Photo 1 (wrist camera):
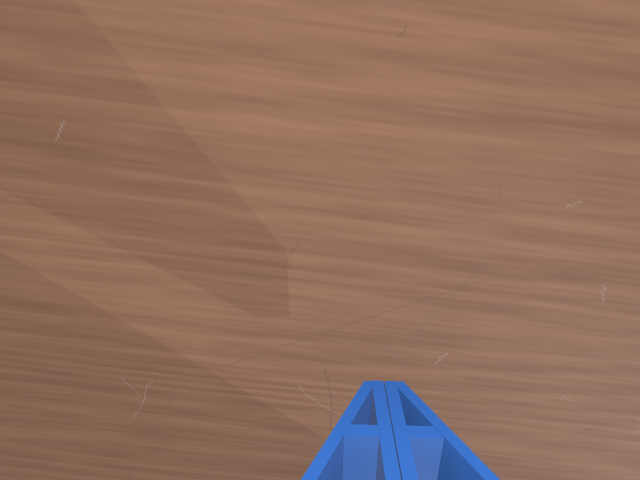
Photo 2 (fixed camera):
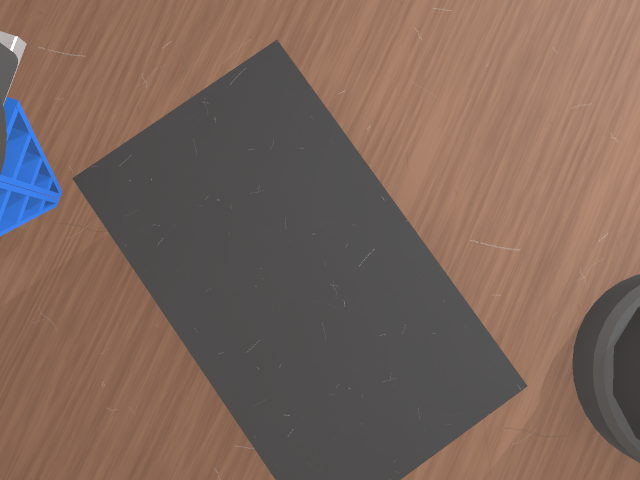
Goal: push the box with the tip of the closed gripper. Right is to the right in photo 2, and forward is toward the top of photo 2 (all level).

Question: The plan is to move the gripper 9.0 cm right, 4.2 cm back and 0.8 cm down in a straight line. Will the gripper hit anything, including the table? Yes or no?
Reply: Yes
